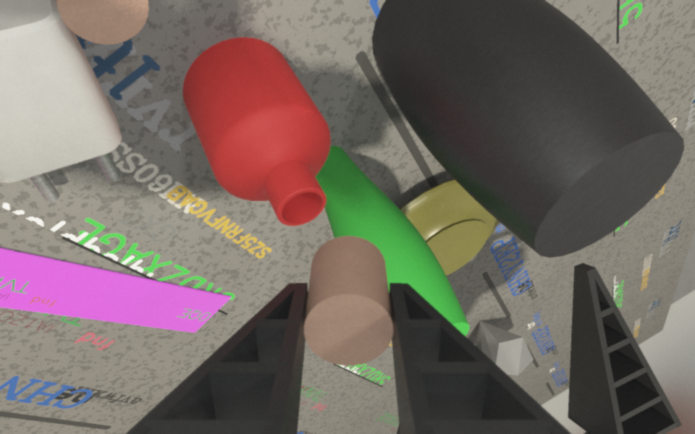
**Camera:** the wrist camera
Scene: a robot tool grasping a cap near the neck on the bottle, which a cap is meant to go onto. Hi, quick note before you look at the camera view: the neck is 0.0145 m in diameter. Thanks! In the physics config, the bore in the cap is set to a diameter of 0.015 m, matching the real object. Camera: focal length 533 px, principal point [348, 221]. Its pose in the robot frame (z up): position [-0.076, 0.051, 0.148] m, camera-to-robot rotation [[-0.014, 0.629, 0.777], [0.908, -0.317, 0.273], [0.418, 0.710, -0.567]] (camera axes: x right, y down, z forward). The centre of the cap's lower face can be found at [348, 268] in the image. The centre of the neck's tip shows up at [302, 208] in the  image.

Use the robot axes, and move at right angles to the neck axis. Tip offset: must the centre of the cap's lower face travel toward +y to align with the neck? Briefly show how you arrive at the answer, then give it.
Move to the right ≈ -3.2 mm, along [-0.27, 0.96, 0.00]
Move away from the viewer ≈ -0.9 mm, along [0.96, 0.27, 0.00]
y: -3.2 × 0.96 + -0.9 × 0.27 = -3.3 mm
Final answer: no
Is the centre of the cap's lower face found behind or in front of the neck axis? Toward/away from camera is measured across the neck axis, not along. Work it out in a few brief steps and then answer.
Leading end at [348, 268], neck at [302, 208]
Gap along the axis ≈ 22.9 mm
Pushed straight on, it lands at [313, 204]
Its miss has a component of 2.1 px away from the viewer
Scale that way ≈ 2.26 px/mm
Offset = 2.1 / 2.26 = 0.9 mm
Final answer: behind
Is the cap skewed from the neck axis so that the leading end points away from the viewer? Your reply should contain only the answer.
yes
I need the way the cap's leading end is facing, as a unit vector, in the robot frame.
[0.41, 0.39, -0.83]
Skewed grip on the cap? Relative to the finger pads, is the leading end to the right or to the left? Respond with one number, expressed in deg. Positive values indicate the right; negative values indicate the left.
0
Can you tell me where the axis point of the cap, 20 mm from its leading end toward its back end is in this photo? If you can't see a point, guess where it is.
[348, 316]
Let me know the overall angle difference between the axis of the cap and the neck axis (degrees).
34°
